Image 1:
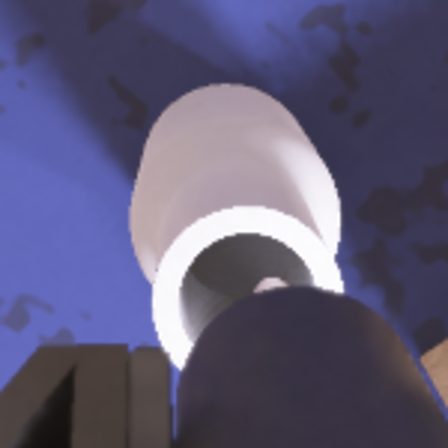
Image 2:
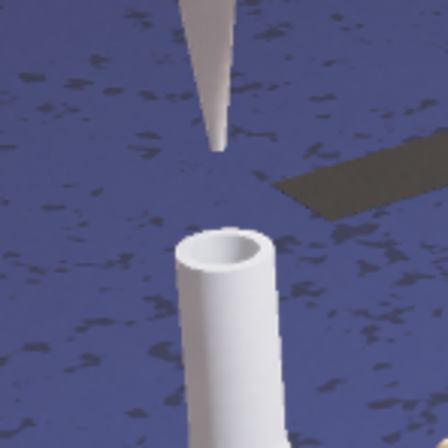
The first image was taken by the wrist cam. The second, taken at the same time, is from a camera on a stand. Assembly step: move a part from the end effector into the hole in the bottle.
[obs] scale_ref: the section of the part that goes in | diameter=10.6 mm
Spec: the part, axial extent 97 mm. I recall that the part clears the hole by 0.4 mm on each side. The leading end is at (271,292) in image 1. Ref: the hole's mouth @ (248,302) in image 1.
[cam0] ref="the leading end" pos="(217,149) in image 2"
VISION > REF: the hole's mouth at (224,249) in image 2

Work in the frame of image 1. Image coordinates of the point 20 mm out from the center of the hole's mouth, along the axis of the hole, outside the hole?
(257,360)
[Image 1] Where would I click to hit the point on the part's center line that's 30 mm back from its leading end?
(296,399)
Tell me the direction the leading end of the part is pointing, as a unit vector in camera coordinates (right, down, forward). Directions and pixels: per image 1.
[0.02, 0.01, 1.00]
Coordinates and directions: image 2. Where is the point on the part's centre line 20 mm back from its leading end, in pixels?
(208,26)
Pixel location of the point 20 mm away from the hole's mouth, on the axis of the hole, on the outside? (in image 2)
(215,129)
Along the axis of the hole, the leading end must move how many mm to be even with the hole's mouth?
15.1 mm
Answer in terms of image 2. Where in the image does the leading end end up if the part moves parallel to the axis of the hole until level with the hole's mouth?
(224,239)
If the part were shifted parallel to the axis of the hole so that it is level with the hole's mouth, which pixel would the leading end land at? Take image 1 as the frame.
(262,255)
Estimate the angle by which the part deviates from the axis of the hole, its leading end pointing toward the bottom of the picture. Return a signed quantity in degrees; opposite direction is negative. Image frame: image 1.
0
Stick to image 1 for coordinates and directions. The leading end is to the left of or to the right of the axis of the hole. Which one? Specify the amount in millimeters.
right, 1.2 mm
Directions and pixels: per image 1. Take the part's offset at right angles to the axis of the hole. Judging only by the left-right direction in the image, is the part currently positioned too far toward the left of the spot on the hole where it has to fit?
No
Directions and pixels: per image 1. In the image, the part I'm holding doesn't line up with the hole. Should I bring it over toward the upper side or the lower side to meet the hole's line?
lower
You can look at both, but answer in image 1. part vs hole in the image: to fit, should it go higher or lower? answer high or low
low
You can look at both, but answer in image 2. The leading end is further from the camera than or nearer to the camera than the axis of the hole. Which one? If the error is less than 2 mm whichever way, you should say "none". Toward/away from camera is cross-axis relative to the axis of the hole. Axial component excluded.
further
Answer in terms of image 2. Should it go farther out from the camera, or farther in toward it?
Farther in toward the camera, 3.9 mm.
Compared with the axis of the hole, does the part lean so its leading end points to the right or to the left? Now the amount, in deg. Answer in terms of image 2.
0°
